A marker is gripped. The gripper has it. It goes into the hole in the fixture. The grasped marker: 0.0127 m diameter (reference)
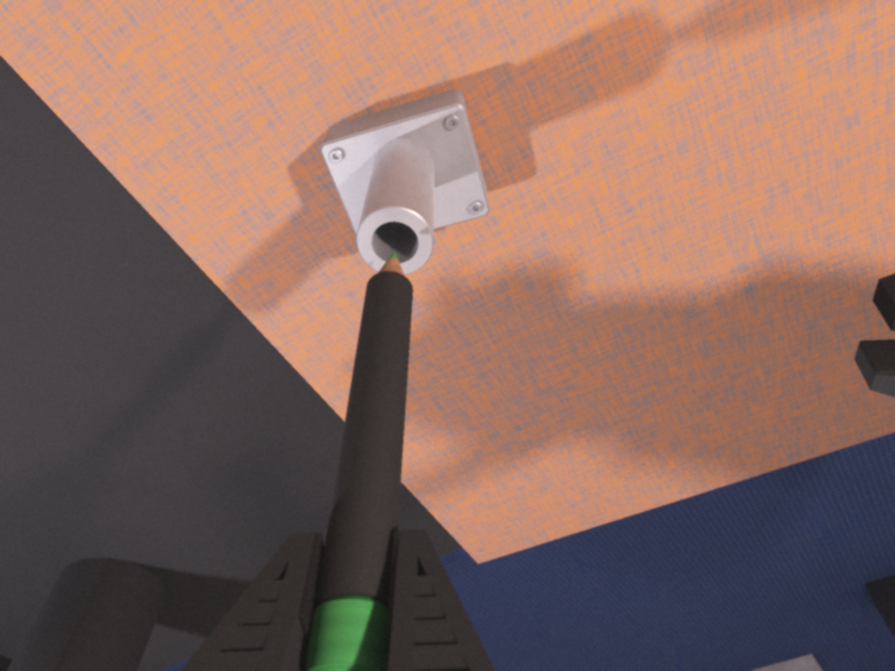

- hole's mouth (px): (394, 243)
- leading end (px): (393, 254)
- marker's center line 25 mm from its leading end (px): (387, 310)
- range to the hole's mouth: 17.8 cm
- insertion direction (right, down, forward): [-0.01, -0.60, 0.80]
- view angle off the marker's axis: 35.4°
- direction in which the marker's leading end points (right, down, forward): [0.00, -0.68, 0.73]
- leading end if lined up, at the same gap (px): (393, 255)
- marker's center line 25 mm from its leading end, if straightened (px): (387, 302)
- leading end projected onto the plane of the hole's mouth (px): (395, 242)

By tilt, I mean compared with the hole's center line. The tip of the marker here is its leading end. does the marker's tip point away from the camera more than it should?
no

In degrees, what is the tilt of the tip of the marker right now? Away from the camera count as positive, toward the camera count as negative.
-6.0°
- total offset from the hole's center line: 0.2 mm
